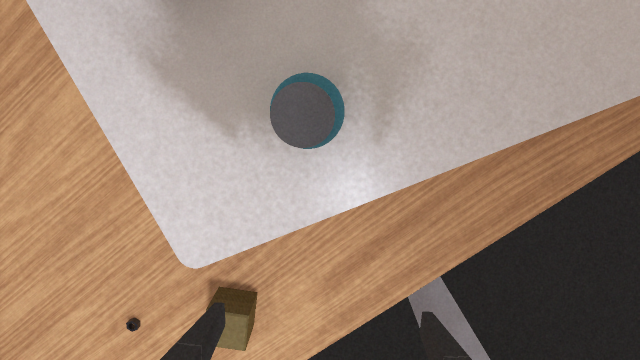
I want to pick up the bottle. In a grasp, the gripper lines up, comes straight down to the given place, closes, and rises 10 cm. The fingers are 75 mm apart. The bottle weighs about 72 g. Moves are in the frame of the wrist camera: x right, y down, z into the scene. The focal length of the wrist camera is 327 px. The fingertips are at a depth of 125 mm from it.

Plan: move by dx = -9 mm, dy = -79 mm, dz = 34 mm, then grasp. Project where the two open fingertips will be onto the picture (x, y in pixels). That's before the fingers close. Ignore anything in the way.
[227, 122] and [381, 127]

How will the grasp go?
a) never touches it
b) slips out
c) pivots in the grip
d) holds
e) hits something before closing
d
